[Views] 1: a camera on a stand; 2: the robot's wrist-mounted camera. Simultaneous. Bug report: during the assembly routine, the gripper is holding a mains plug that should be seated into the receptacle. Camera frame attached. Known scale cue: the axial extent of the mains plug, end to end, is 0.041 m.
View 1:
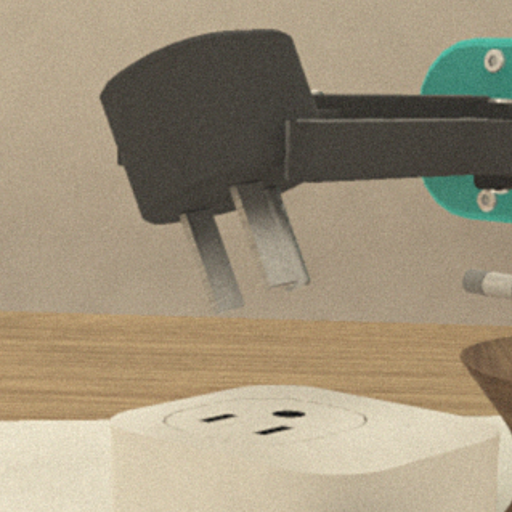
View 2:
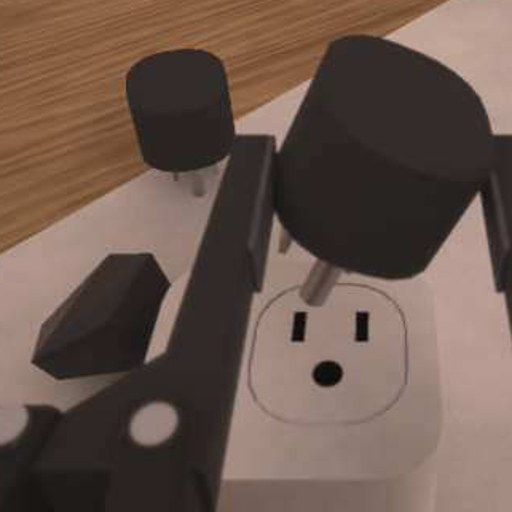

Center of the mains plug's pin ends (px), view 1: (275, 294)
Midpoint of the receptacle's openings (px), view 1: (266, 419)
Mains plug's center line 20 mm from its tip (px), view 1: (235, 180)
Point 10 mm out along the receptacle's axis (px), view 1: (266, 361)
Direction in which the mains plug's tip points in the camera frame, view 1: [0.33, 0.94, 0.02]
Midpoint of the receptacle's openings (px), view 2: (329, 347)
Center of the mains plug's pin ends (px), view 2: (313, 273)
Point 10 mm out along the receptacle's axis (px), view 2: (327, 315)
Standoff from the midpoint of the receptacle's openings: 21.7 mm
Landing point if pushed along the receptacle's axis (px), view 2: (319, 347)
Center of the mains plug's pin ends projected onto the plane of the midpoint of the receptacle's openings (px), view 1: (274, 421)

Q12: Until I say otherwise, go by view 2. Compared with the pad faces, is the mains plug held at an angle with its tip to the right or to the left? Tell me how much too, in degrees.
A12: 24.6° left

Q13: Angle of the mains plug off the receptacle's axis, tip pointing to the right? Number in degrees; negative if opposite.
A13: -24.8

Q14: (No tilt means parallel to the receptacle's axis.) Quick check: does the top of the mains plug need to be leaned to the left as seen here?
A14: Yes.

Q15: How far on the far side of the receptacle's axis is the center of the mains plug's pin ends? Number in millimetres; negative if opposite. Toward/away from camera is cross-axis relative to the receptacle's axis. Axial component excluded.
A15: 0.3

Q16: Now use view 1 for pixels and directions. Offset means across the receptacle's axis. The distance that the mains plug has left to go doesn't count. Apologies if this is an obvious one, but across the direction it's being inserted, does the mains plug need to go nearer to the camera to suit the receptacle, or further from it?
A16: further

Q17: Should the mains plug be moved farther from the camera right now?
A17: Yes

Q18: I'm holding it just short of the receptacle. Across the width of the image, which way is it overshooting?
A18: To the right.

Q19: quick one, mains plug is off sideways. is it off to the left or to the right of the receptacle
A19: to the right
